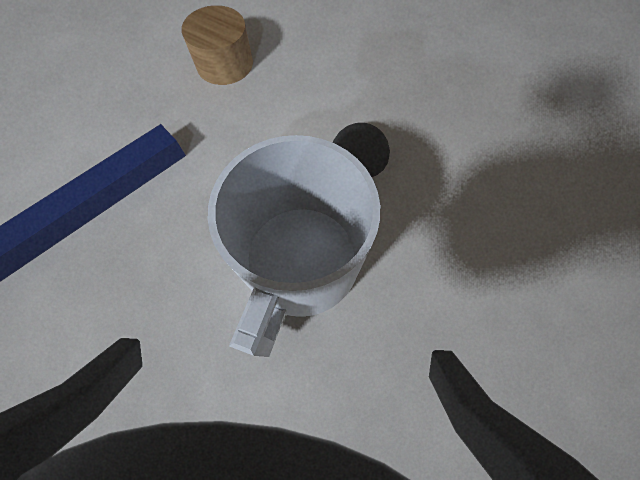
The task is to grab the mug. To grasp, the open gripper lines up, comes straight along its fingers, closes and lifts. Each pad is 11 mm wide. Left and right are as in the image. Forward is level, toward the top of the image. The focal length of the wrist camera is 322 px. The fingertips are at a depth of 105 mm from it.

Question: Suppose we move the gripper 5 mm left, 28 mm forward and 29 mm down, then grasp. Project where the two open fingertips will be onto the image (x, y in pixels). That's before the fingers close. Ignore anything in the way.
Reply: (174, 288) and (388, 296)

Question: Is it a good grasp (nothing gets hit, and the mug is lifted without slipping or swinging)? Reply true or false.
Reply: false
